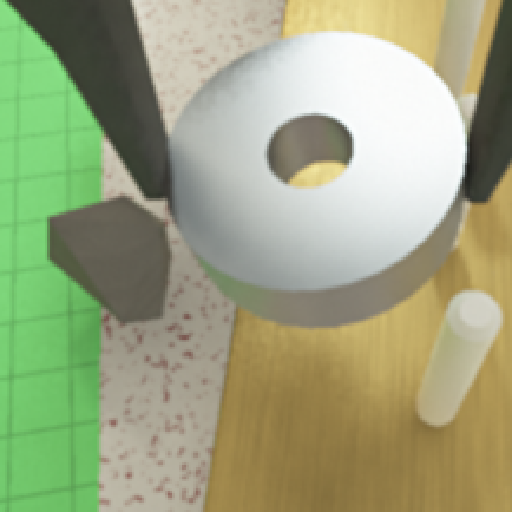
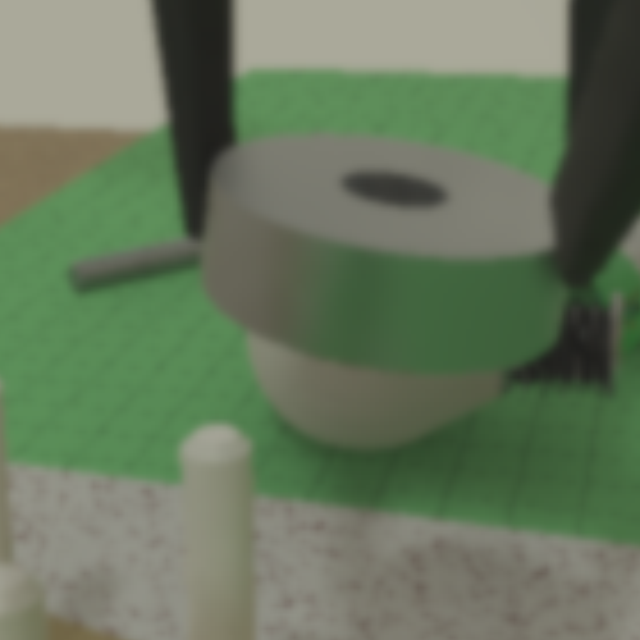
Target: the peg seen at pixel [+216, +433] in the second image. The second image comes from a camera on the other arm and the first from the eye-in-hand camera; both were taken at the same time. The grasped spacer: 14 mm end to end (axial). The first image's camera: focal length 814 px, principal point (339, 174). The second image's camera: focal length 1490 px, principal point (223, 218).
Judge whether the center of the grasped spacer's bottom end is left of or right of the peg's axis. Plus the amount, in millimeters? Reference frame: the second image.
right, 21.3 mm

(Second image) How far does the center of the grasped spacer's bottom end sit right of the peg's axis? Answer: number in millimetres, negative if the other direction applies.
21.3

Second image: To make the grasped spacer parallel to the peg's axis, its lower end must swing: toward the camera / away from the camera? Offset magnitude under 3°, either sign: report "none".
toward

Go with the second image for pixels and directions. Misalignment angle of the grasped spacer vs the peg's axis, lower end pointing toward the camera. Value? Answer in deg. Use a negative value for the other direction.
-4

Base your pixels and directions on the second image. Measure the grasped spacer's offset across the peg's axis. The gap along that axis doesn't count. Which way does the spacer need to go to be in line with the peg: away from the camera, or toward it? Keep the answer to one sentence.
It needs to go away from the camera.

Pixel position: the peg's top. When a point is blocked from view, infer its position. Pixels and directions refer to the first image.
(476, 311)

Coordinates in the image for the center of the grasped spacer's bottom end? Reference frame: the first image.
(324, 197)

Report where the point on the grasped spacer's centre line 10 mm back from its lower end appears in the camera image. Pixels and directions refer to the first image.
(314, 164)

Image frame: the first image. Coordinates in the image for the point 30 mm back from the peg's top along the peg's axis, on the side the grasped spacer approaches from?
(508, 235)

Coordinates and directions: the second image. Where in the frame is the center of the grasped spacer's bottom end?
(378, 296)

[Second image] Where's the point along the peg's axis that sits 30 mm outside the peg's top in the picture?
(209, 227)

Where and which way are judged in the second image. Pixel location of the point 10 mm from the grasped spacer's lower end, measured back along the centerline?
(390, 220)

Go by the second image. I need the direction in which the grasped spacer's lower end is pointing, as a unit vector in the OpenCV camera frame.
[-0.11, 0.94, 0.33]

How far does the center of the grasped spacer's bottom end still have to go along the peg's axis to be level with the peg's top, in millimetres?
26.4 mm

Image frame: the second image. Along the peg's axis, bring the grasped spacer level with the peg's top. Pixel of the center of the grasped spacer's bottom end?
(377, 494)

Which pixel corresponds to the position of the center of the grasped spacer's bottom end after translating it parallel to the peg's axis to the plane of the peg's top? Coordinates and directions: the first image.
(324, 268)
